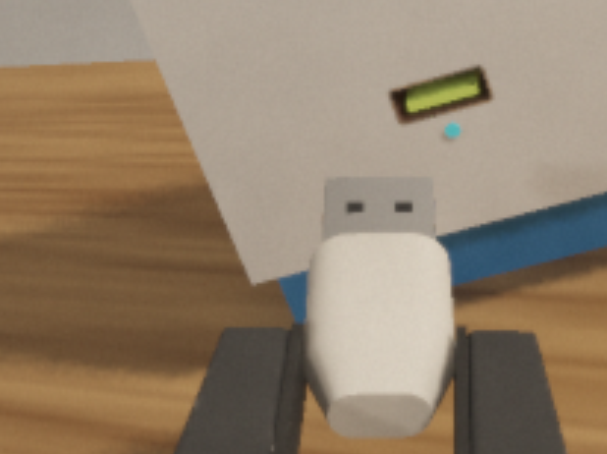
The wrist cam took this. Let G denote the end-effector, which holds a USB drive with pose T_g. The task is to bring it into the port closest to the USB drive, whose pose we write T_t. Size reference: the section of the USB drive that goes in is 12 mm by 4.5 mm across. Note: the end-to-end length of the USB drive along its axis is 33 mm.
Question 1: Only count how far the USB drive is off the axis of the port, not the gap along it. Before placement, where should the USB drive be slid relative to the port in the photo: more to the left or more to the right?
It should be slid more to the right.

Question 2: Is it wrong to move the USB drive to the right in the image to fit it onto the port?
No

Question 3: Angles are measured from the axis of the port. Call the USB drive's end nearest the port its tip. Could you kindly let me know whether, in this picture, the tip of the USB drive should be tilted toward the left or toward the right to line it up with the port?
The tip should be tilted toward the right.

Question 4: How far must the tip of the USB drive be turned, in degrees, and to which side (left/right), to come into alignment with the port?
4 degrees, right

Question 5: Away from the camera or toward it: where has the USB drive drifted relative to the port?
Toward it

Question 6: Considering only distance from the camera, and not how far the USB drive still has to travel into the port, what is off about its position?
It is too close to the camera

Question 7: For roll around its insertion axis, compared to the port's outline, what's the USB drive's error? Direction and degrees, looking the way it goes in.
Clockwise 18°

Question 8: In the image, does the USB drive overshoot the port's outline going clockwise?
Yes.

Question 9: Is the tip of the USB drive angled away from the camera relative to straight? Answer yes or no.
no

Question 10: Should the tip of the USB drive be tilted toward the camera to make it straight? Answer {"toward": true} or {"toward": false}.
{"toward": false}
